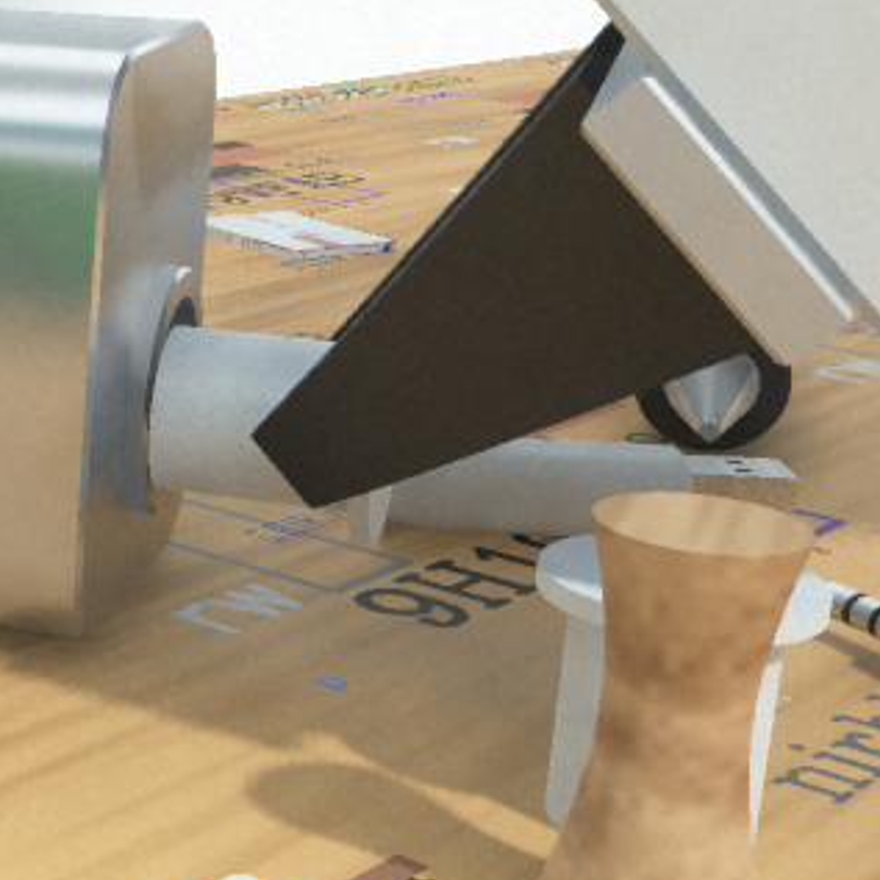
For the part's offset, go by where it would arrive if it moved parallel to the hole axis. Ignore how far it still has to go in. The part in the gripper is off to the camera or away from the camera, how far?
To the camera, 3.8 mm.
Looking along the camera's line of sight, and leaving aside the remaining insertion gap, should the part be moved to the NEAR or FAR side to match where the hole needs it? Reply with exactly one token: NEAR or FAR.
FAR
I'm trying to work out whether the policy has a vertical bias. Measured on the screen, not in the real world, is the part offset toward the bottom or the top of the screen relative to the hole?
Bottom
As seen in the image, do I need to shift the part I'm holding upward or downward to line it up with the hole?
upward
